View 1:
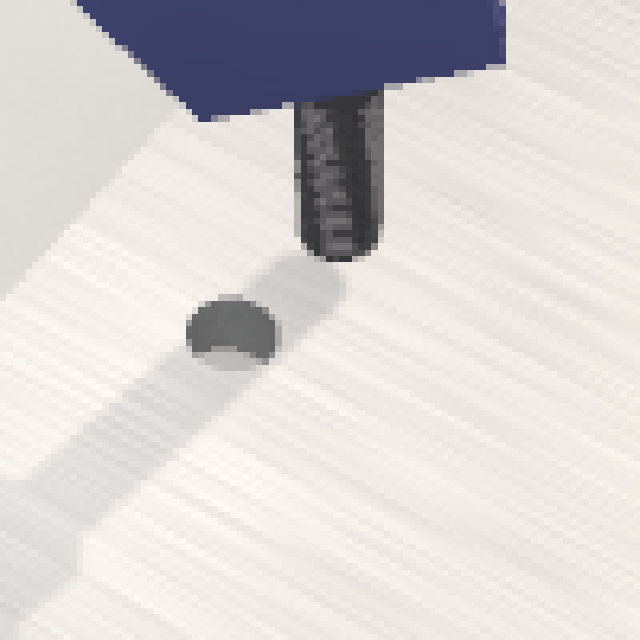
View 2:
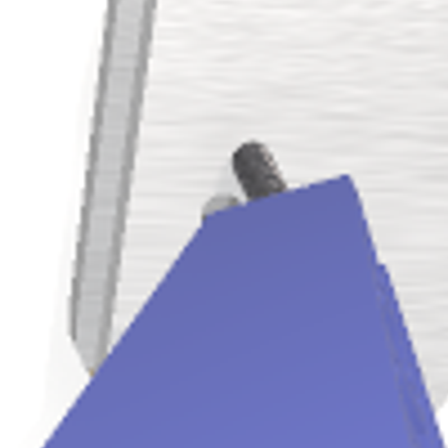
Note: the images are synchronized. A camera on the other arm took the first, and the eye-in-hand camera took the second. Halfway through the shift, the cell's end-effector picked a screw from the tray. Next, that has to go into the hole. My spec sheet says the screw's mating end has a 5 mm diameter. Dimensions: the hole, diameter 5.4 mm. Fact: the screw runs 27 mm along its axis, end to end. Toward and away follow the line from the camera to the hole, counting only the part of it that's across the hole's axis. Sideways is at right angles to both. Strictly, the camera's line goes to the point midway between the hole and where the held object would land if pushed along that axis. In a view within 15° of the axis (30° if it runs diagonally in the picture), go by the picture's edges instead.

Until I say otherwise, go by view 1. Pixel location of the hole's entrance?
(232, 334)

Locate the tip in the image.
(339, 230)

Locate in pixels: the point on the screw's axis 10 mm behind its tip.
(338, 120)

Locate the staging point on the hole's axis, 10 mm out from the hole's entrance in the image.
(245, 222)

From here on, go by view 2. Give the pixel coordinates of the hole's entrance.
(221, 213)

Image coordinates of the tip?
(250, 158)

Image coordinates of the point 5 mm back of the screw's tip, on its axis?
(260, 178)

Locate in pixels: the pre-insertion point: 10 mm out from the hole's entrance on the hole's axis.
(246, 250)

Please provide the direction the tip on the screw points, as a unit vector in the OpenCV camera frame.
[-0.27, -0.50, 0.82]

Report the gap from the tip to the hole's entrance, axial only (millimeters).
2.2

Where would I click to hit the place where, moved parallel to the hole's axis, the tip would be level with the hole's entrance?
(244, 151)

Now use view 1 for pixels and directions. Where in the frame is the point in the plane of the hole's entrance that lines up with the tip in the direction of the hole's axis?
(336, 254)

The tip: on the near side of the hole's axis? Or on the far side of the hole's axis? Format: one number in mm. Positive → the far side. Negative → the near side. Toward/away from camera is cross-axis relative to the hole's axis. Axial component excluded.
7.0

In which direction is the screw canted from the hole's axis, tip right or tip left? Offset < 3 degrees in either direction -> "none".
Right

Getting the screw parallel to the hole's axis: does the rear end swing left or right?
Right

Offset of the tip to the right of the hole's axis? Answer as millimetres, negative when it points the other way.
5.3

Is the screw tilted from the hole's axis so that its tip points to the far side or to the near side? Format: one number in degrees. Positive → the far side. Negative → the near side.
3
